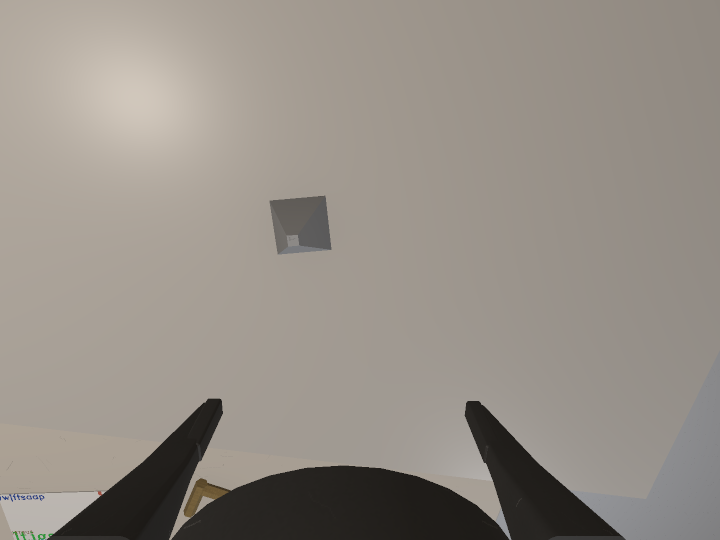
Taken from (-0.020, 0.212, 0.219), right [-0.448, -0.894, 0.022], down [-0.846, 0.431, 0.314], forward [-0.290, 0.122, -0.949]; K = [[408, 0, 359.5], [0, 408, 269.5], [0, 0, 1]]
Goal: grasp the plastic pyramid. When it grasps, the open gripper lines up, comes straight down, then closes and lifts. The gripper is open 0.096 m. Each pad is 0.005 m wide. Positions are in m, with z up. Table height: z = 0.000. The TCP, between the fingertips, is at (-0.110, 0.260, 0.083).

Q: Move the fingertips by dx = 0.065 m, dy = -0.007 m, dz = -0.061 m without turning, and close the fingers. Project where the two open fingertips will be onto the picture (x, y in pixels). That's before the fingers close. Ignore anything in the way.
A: (199, 221) and (395, 226)

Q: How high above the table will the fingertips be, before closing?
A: 0.021 m

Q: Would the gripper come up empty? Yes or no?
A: No

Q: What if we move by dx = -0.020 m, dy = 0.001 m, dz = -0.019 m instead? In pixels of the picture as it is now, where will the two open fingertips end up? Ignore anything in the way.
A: (258, 412) and (468, 414)

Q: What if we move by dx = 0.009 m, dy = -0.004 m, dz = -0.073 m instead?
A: (259, 307) and (431, 310)

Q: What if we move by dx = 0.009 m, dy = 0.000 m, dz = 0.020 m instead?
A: (189, 423) and (470, 425)

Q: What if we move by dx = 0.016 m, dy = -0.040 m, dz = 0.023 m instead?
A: (281, 364) and (578, 367)
